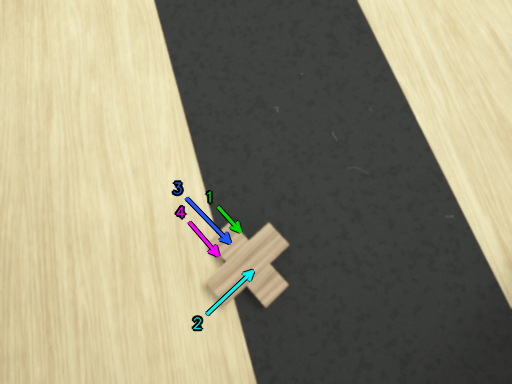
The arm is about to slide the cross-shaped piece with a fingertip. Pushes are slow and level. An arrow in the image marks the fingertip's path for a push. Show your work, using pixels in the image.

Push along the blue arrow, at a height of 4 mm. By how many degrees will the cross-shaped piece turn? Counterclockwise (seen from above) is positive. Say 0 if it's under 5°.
Center of mass: [248, 262]
Path: [187, 198] to [229, 242]
Looking along the push, its line passes 1 mm left of the center of mass.
That leaves almost no lever to turn it.
Answer: 0
